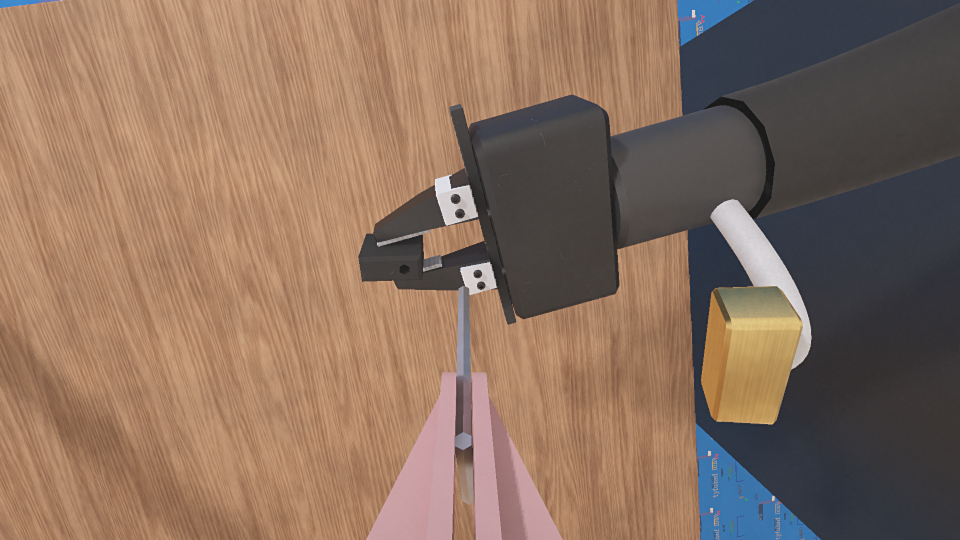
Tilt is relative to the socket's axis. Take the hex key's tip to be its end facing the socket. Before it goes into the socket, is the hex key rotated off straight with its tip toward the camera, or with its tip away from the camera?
It's rotated with its tip toward the camera.
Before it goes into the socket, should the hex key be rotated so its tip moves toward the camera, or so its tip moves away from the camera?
It should be rotated so its tip moves away from the camera.
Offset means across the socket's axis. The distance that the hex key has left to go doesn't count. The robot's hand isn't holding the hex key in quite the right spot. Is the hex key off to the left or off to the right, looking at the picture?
It's off to the right.
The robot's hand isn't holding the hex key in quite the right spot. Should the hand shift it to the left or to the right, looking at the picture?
It should shift it to the left.
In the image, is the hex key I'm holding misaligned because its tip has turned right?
Yes
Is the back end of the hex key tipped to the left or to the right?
left
